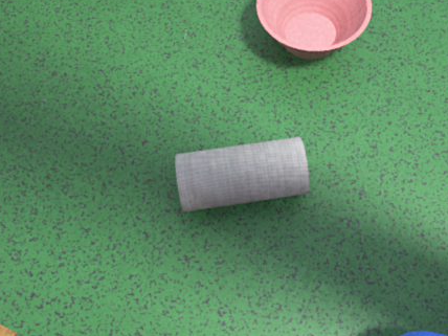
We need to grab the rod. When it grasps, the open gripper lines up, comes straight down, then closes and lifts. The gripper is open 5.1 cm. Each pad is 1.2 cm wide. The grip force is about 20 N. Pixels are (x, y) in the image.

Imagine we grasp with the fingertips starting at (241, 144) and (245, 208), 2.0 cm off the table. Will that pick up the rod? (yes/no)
yes
